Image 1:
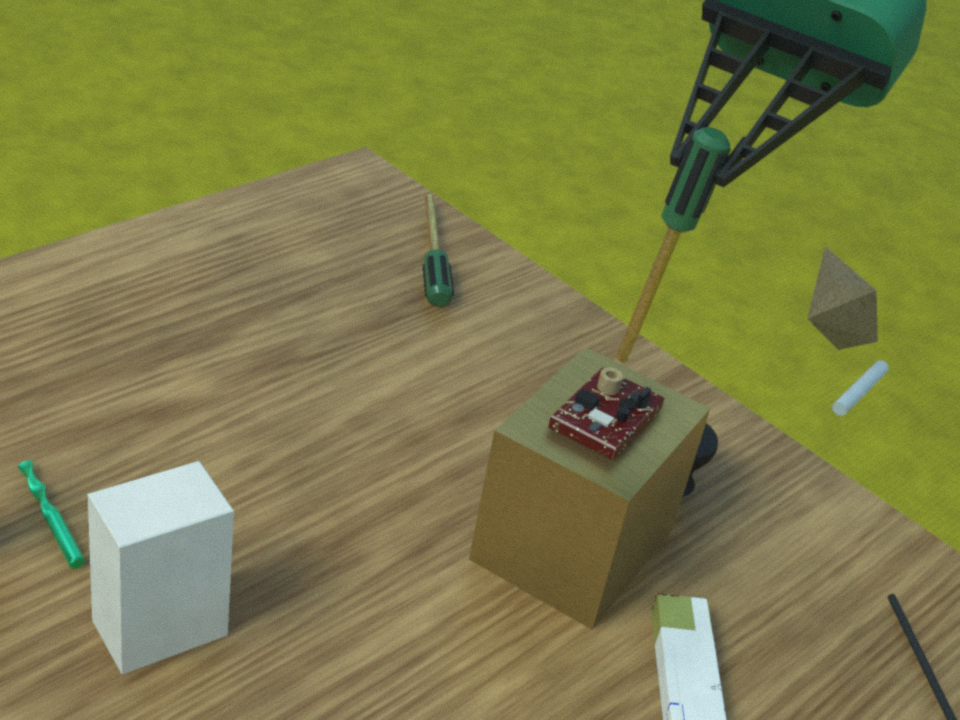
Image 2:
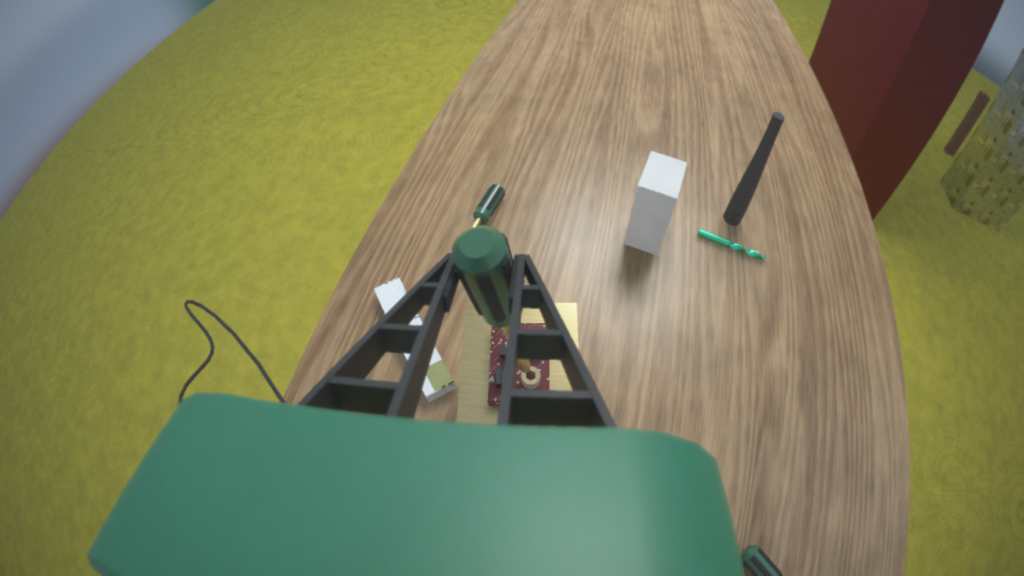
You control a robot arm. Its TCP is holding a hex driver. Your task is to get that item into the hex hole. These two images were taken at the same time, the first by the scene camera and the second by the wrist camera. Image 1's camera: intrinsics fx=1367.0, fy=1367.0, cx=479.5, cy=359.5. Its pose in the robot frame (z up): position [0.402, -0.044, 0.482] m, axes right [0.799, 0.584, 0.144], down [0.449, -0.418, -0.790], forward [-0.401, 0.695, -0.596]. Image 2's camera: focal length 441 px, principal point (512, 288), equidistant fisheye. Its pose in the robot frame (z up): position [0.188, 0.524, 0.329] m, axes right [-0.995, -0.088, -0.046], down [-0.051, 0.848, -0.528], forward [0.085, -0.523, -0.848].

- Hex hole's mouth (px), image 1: (611, 374)
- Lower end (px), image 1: (621, 359)
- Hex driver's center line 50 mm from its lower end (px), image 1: (657, 271)
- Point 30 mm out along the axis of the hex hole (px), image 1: (625, 323)
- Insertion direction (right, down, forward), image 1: [-0.14, 0.79, 0.60]
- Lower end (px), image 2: (525, 368)
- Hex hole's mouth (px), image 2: (530, 375)
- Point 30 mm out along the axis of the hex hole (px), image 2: (530, 353)
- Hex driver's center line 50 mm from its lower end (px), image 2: (512, 334)
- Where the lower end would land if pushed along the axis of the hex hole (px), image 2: (526, 375)
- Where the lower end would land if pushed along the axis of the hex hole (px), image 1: (616, 376)
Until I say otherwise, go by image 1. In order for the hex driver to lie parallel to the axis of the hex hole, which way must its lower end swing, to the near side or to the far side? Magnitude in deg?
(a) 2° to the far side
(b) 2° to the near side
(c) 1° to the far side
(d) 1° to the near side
a
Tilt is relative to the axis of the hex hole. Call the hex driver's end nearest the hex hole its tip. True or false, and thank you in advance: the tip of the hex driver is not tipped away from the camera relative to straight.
True
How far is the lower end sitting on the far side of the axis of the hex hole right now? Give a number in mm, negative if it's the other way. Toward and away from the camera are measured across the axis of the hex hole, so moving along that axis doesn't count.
-0.9
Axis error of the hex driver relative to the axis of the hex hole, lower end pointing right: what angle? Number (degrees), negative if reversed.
-7
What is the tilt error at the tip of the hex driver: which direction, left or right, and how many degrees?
Left, 7°
